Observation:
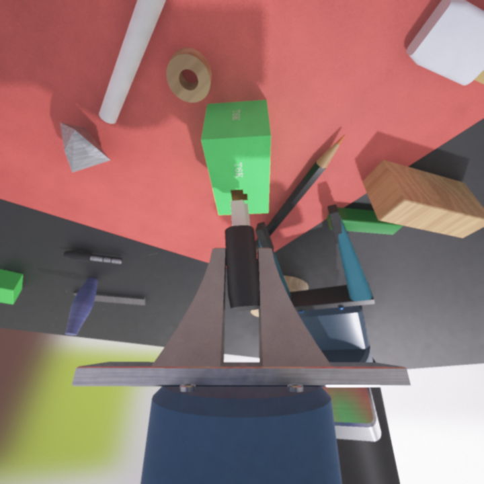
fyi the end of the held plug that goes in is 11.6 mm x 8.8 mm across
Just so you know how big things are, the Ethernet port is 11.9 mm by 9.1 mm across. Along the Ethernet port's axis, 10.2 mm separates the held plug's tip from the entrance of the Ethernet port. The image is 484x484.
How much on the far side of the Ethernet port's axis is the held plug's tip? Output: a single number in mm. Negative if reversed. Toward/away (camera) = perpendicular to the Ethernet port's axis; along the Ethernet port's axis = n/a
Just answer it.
-4
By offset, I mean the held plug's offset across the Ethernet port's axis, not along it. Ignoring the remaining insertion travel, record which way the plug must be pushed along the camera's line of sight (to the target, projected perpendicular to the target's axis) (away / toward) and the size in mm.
Away, 4 mm
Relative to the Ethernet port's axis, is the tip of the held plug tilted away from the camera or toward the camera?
toward
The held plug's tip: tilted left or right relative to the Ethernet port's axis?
left
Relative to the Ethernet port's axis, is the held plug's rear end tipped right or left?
right
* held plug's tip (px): (237, 206)
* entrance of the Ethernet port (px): (237, 197)
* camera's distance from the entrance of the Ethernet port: 13.2 cm
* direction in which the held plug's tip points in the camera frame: [-0.08, -0.90, 0.42]
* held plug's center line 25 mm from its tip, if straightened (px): (236, 247)
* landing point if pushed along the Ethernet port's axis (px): (237, 192)
